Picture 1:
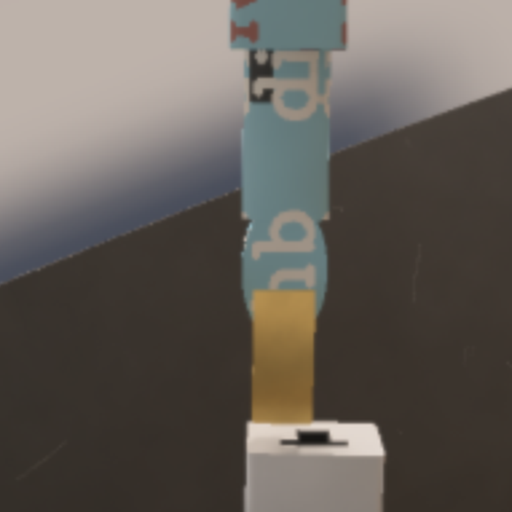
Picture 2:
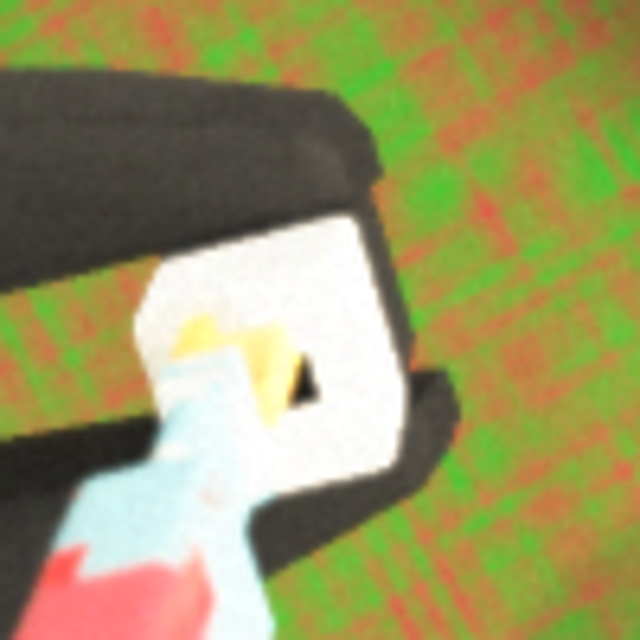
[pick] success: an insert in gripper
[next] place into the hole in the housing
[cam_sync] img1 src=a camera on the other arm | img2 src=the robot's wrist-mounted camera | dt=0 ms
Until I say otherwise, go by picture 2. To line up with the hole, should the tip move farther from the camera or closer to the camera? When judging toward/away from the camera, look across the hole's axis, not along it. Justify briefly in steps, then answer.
Picture 2: tip at [245, 349], hole at [264, 389]
Picture 1: tip at [281, 417], hole at [313, 437]
Let g be the gap along the axis, d the offset away from picture 2's camera, and s the offset to the right in picture 2
s ≈ -1.7 mm
In picture 2 it looks -1.9 mm out along the axis: 0.33 g + 0.95 d + 0.01 s = -1.9
In picture 1 it looks 1.8 mm out along the axis: 0.97 g - 0.13 d + 0.21 s = 1.8
Solving: g = 1.9 mm, d = -2.6 mm
Answer: Farther

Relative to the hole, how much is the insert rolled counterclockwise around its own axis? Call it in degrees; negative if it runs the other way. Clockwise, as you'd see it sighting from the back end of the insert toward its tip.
+1

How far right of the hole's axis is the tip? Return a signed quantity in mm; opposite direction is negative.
-1.7
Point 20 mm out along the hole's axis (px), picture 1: [319, 227]
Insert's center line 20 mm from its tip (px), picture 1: [285, 206]
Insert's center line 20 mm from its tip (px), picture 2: [207, 465]
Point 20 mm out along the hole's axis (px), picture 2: [227, 508]
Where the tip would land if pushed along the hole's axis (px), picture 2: [249, 339]
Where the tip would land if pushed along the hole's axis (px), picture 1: [280, 437]
